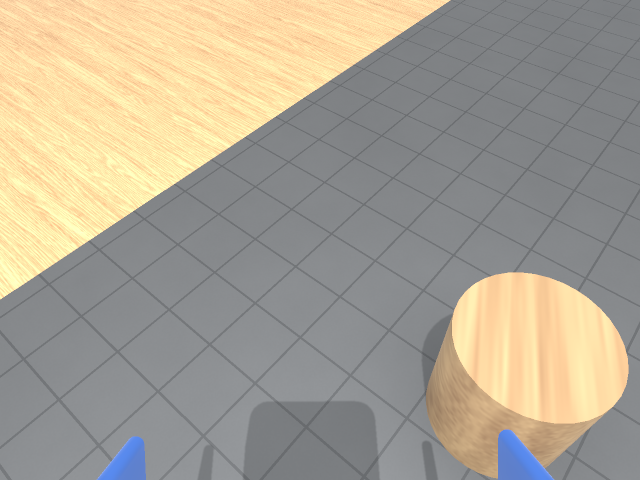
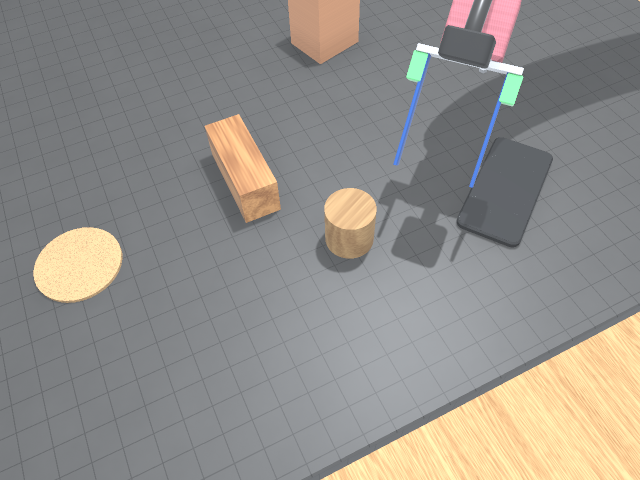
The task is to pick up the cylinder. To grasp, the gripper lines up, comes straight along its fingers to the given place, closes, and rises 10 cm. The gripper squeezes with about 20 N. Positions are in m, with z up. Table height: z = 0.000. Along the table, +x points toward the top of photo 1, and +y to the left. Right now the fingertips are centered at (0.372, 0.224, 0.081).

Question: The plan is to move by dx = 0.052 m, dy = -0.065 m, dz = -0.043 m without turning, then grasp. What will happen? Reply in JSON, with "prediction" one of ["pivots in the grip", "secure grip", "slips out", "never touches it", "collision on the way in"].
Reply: {"prediction": "secure grip"}

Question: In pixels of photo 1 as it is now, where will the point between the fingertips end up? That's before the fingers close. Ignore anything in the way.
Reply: (517, 344)

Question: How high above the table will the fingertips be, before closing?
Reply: 0.037 m
